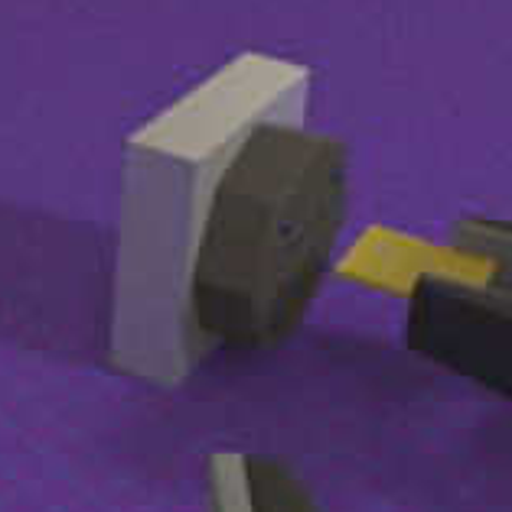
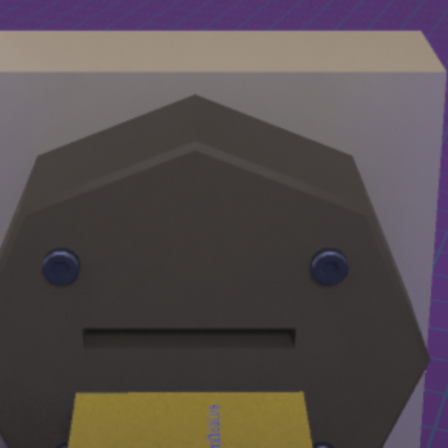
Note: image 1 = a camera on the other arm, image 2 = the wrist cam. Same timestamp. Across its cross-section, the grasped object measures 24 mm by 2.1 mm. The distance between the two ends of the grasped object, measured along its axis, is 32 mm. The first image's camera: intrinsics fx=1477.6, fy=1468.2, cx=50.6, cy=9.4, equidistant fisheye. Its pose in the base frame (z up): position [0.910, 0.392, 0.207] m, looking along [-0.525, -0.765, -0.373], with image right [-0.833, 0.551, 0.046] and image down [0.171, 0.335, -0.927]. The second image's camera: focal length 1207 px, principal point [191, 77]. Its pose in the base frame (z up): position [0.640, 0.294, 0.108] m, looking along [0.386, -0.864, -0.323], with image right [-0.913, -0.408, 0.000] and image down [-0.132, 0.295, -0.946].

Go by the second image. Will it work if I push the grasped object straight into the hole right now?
Yes. It's lined up and straight, so slide it straight in.
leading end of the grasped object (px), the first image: [352, 249]
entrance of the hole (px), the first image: [305, 234]
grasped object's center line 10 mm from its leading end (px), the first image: [392, 262]
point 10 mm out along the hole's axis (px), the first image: [344, 246]
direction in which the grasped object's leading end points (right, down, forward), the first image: [-0.85, -0.23, 0.48]
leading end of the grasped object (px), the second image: [189, 399]
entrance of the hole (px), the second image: [189, 338]
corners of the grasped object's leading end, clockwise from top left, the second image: [76, 391], [302, 390], [302, 407], [76, 408]
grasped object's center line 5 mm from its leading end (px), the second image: [190, 428]
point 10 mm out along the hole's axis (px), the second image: [189, 387]
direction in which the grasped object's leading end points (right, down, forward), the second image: [-0.01, -0.32, 0.95]
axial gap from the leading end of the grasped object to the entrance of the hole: 12.2 mm
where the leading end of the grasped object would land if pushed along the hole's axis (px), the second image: [189, 339]
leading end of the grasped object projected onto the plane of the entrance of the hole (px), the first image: [305, 234]
